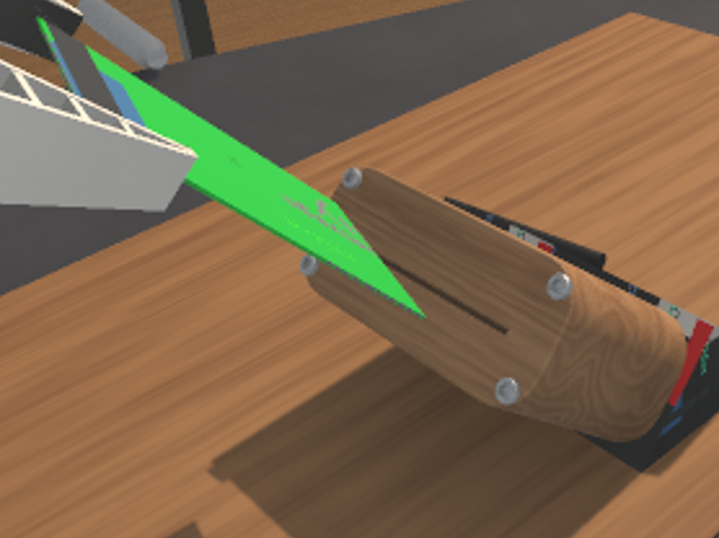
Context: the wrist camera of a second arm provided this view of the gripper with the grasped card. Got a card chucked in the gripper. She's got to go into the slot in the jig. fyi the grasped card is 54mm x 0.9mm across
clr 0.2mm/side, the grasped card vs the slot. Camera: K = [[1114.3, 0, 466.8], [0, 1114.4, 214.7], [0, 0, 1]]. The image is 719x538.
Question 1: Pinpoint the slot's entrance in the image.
[427, 286]
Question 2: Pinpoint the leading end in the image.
[376, 257]
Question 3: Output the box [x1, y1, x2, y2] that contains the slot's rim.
[360, 245, 503, 333]
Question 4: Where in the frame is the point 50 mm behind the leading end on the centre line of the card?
[210, 156]
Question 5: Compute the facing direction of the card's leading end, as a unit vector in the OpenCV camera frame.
[0.63, 0.44, 0.64]
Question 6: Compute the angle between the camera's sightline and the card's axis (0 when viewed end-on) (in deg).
52.9 deg
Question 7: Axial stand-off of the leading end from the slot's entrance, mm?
14.1 mm
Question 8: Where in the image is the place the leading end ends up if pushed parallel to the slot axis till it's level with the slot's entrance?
[414, 272]
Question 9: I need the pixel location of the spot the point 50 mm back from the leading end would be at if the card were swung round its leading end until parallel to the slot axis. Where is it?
[212, 190]
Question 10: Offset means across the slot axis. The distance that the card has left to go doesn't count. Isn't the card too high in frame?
Yes
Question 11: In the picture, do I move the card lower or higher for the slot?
Move it lower in the picture.
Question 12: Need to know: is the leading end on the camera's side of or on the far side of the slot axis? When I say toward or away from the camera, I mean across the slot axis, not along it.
far side
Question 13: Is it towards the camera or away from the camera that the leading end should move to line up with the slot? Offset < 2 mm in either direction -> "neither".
towards
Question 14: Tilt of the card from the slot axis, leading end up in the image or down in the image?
down
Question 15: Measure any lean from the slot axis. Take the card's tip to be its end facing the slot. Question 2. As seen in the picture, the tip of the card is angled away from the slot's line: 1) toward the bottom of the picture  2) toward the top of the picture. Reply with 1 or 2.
1
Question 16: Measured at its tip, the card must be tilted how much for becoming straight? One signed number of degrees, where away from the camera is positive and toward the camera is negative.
+7.3°
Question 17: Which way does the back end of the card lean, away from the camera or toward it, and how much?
Away from the camera, 7.3 degrees.
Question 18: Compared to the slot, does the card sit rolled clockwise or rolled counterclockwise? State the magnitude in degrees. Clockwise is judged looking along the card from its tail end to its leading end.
clockwise, 12.8 deg
